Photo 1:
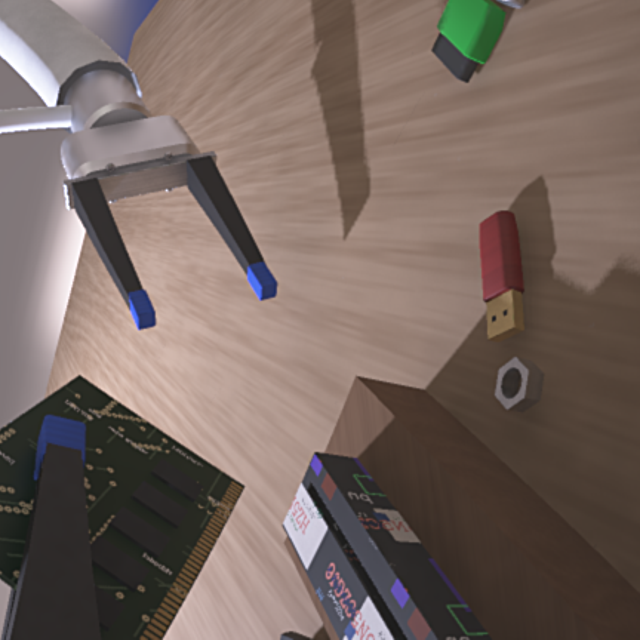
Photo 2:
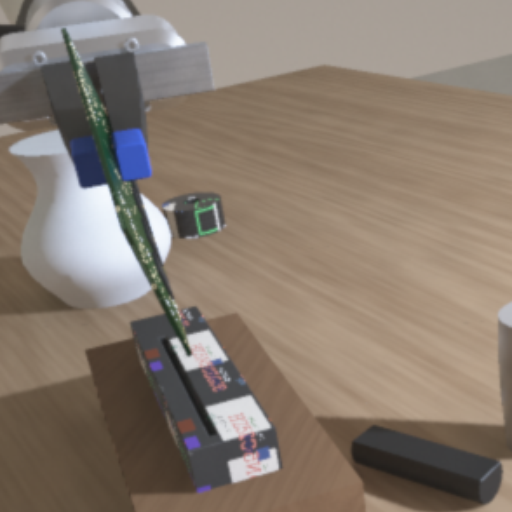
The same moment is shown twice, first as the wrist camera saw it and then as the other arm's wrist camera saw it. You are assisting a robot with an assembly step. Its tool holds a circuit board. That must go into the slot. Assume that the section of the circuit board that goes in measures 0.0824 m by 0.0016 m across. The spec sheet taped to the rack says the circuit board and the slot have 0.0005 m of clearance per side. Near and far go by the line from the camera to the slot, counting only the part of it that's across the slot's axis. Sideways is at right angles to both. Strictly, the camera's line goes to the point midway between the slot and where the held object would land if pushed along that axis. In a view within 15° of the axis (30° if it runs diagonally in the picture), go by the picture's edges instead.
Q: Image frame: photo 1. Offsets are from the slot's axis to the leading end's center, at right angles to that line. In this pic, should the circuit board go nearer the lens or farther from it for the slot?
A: Farther
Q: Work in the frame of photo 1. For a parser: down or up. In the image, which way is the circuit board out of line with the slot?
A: down
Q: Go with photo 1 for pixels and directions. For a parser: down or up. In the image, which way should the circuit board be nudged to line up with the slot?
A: up
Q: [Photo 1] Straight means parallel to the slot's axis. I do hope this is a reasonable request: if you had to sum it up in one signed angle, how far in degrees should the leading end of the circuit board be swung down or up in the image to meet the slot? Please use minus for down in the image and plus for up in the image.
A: +26°
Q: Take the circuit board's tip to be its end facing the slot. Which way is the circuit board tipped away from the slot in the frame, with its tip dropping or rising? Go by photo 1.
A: dropping
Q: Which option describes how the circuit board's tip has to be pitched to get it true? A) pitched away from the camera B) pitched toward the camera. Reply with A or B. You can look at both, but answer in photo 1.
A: A
